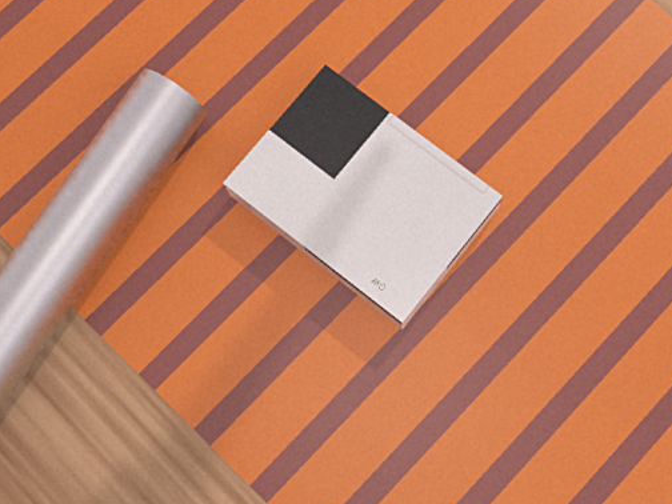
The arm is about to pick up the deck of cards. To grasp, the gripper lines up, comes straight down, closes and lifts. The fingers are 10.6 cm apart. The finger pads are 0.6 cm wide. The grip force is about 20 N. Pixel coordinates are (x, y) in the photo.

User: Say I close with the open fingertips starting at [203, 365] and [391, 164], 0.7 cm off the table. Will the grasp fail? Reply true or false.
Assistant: true
